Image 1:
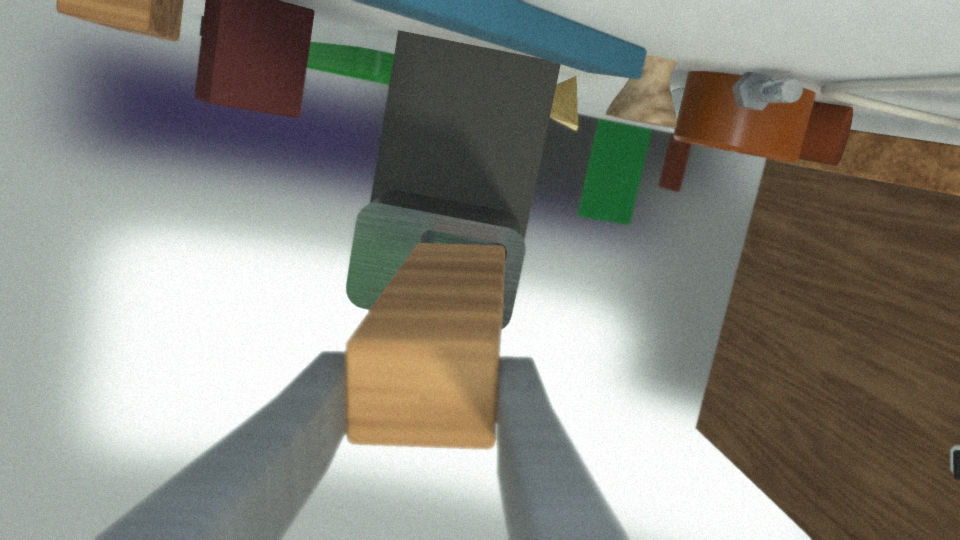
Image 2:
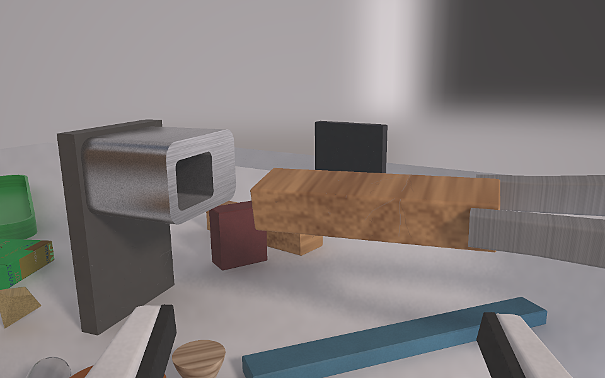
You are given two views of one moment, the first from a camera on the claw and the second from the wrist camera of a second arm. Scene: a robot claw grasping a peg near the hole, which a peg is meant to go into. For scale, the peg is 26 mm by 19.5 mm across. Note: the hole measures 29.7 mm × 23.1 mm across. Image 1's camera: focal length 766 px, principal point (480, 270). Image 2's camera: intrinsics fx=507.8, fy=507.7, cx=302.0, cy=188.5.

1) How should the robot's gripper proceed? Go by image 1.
Roll the peg 10° clockwise, as seen from its rear end. Shift the peg 2 mm to the left and 5 mm toward the bottom of the picture. Then push it straight in.
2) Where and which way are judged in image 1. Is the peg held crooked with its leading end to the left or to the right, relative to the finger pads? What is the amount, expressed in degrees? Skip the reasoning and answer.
Right, 1°
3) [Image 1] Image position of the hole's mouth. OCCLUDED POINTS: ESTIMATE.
(459, 269)
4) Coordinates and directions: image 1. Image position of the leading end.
(459, 276)
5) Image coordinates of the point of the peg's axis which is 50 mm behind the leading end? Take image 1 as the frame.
(444, 322)
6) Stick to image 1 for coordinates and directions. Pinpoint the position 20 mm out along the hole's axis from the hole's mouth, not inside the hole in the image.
(457, 282)
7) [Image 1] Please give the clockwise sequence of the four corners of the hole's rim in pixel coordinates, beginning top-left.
(422, 228), (508, 245), (495, 310), (410, 294)
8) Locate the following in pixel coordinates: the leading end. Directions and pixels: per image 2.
(264, 197)
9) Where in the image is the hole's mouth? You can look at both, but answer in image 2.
(195, 180)
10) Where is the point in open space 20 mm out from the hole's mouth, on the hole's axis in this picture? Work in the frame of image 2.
(233, 183)
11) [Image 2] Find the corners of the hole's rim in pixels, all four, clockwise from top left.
(174, 161), (211, 150), (213, 196), (178, 212)
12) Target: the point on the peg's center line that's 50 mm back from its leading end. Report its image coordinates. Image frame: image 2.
(376, 205)
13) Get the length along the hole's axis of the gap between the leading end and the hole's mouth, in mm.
36 mm
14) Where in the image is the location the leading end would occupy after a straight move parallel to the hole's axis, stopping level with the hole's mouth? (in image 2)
(195, 191)
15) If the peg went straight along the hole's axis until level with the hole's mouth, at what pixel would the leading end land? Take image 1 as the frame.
(463, 255)
